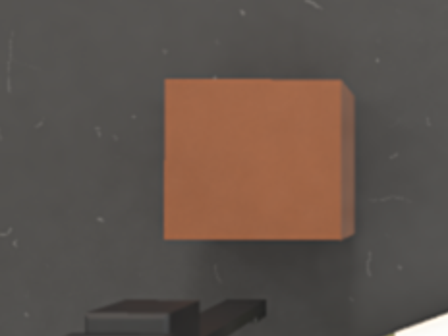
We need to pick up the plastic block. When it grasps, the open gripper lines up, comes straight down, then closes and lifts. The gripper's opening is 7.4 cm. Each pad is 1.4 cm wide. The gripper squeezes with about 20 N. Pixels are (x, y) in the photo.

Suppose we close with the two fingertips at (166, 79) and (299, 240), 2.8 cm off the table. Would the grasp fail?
Yes.
